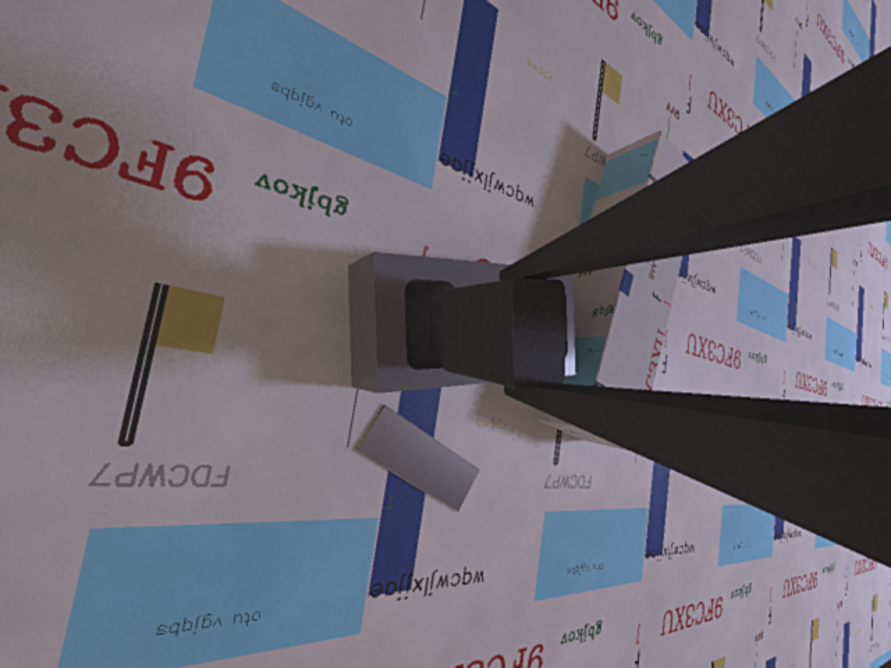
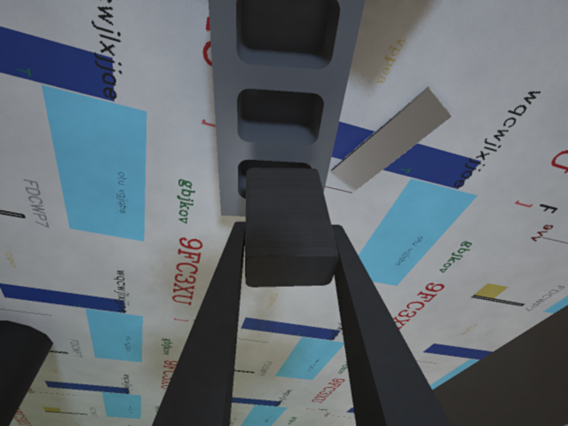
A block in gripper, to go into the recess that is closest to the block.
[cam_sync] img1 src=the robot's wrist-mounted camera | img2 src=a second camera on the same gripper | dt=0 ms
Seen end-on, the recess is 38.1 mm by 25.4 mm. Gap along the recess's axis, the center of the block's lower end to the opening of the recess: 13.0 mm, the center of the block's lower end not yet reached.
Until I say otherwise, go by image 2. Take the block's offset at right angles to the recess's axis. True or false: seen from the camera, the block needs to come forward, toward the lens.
False
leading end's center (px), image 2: [281, 184]
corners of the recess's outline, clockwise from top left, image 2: [237, 158], [313, 163], [306, 202], [238, 198]
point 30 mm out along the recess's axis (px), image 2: [274, 220]
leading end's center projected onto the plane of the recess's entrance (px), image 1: [447, 331]
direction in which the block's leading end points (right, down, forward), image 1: [-0.45, -0.05, 0.89]
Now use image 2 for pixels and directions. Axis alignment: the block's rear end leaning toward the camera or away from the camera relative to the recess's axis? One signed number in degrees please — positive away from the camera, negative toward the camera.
6
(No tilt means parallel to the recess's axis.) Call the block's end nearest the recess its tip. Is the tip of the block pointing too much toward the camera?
Yes
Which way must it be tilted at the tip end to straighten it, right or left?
right
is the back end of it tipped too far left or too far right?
right
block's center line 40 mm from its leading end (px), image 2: [289, 253]
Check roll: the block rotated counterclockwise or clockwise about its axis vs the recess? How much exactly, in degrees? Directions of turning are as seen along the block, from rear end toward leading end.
counterclockwise, 1°
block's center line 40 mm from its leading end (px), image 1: [523, 332]
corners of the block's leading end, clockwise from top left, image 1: [440, 288], [485, 289], [486, 369], [442, 372]
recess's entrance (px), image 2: [274, 181]
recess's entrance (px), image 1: [432, 324]
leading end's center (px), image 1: [464, 330]
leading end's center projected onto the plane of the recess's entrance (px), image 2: [281, 169]
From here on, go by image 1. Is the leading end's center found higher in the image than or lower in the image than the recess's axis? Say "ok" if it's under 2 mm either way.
lower
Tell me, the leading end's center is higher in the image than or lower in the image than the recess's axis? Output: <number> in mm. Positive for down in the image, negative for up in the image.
3.4
